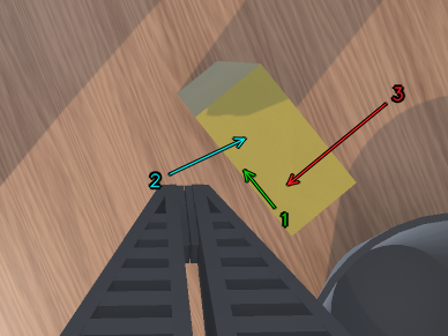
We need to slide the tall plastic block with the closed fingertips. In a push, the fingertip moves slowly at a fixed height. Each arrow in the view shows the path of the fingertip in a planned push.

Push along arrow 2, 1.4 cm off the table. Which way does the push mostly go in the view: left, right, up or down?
right

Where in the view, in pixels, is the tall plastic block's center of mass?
[245, 127]

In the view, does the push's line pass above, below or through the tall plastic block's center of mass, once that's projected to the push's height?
Below it

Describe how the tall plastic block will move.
It slides, and turns counterclockwise by about 40° (seen from above).
